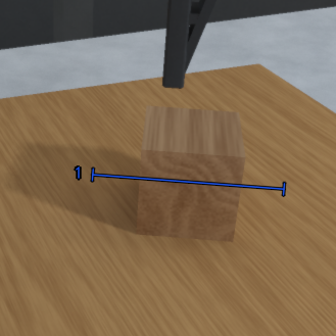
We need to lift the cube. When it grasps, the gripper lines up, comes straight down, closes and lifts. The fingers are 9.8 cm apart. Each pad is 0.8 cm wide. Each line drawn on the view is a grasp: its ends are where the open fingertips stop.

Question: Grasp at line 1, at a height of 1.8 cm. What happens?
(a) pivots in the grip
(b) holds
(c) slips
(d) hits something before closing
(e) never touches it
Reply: b
